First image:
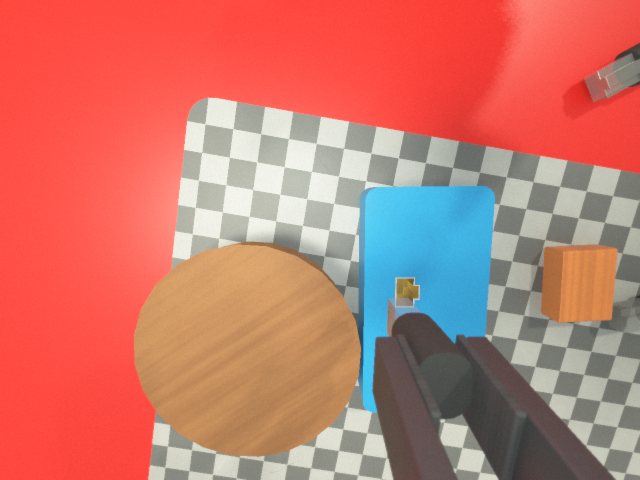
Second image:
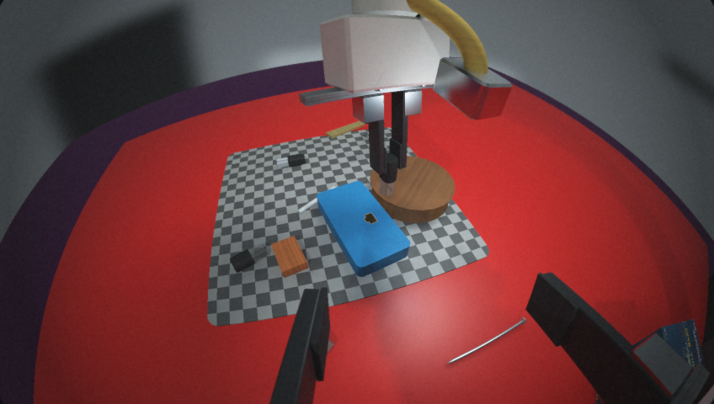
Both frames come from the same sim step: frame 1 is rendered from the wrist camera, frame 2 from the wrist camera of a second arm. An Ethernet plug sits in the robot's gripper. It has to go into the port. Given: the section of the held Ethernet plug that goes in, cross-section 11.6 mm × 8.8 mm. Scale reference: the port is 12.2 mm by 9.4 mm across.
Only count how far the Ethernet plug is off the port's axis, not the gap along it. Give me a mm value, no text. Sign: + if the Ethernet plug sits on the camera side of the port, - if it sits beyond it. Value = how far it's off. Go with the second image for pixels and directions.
-3.3

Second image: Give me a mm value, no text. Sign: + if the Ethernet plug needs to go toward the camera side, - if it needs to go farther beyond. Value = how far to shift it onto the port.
3.3

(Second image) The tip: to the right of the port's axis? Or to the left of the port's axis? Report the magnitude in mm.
12.0 mm right
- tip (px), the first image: [397, 315]
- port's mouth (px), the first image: [404, 292]
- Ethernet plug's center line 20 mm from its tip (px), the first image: [419, 348]
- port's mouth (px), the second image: [370, 218]
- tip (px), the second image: [386, 191]
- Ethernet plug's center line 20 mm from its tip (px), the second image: [388, 173]
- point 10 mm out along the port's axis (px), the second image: [371, 210]
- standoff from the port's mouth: 31.4 mm
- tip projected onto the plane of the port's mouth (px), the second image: [383, 216]
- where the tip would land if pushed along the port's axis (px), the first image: [377, 284]

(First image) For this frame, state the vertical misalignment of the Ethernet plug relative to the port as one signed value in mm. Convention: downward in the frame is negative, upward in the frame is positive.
+3.7 mm

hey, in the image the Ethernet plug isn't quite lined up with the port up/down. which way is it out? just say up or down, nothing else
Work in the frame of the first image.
up

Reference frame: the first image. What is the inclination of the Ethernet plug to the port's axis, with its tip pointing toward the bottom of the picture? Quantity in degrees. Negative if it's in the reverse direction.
0
